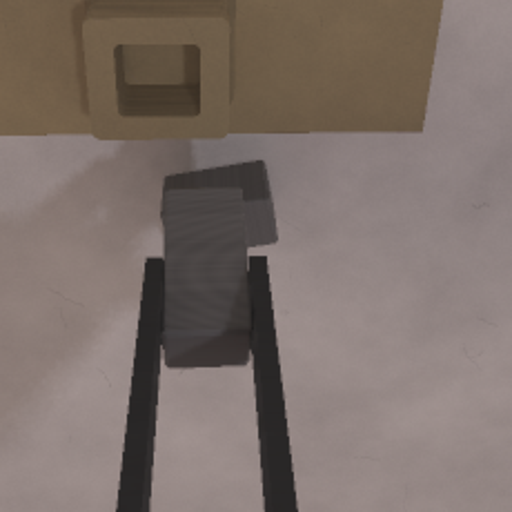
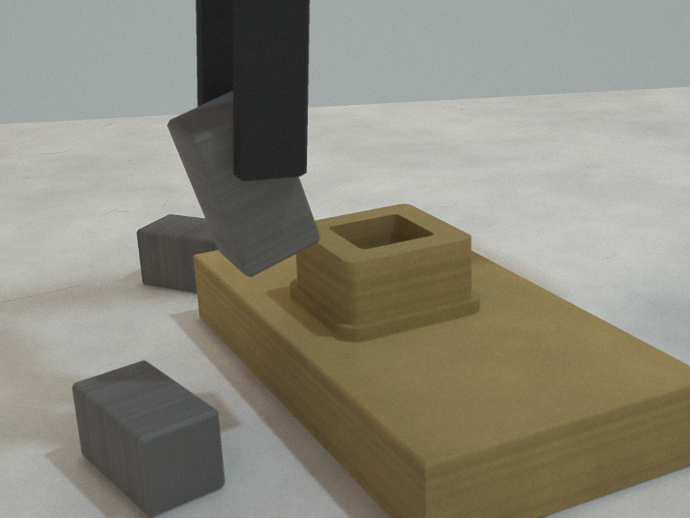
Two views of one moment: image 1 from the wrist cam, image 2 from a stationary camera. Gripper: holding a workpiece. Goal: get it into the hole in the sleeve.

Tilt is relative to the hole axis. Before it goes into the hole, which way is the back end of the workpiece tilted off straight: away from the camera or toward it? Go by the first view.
The back end is tilted 17° away from the camera.
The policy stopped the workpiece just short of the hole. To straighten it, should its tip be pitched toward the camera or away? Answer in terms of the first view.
Its tip should be pitched away from the camera.
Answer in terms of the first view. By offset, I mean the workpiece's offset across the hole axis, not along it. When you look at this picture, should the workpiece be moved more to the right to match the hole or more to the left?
left
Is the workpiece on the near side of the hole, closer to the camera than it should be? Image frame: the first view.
No
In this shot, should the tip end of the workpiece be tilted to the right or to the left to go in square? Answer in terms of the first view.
It should be tilted to the right.
